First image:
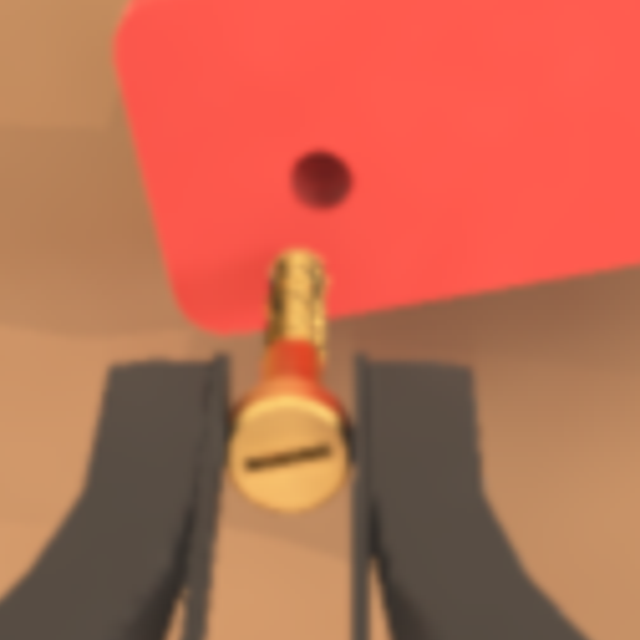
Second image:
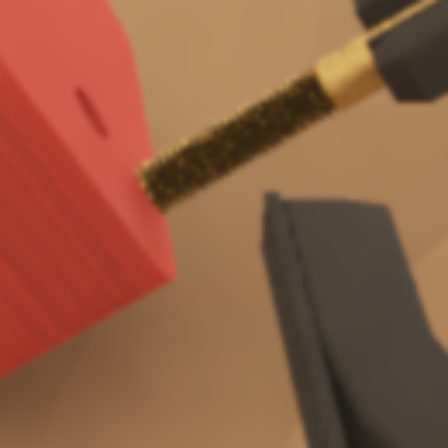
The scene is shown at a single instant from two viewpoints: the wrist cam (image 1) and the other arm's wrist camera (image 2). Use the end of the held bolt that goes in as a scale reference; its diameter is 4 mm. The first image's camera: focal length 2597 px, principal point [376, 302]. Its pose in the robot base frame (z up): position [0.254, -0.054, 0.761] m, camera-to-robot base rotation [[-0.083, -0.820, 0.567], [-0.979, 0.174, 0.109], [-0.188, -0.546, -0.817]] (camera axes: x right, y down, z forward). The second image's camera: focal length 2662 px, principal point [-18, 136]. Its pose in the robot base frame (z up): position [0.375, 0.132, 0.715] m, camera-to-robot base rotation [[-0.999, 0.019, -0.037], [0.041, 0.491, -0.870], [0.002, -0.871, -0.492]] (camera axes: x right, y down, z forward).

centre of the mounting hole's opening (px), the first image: [320, 181]
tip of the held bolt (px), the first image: [298, 275]
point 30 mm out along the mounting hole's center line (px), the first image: [291, 359]
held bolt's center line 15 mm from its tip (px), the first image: [293, 367]
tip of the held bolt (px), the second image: [148, 191]
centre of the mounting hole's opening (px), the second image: [91, 113]
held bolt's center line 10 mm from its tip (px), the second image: [270, 121]
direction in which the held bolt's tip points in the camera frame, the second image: [-0.84, 0.50, 0.20]
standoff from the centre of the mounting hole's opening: 0.6 mm
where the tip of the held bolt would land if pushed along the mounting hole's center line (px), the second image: [141, 195]
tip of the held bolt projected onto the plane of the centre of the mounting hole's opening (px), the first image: [298, 272]

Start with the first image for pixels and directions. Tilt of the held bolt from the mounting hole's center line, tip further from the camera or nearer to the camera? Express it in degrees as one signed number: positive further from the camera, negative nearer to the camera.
-0.5

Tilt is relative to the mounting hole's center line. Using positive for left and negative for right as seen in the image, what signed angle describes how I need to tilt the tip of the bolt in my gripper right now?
-2.5°

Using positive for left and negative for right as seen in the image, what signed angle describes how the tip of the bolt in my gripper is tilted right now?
2.5°

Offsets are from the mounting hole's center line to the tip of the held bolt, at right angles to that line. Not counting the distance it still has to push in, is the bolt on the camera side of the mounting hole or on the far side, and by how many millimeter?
On the far side, 6.8 mm.

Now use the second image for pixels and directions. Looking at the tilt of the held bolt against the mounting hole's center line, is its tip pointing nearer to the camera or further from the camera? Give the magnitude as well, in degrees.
2.5° nearer

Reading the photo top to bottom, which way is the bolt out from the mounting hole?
Toward the bottom

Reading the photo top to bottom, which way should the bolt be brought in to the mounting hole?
Toward the top
